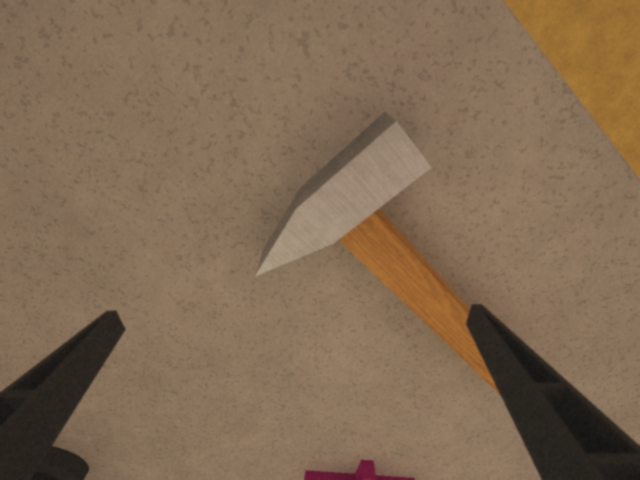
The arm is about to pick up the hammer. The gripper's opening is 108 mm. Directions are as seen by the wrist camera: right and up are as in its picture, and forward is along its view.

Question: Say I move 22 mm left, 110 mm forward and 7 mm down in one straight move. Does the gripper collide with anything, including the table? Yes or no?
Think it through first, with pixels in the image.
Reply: Path of the gripper's tip: (293, 317) to (274, 286)
Height above the table: 116 mm to 25 mm
Nothing is in the way.
Answer: No
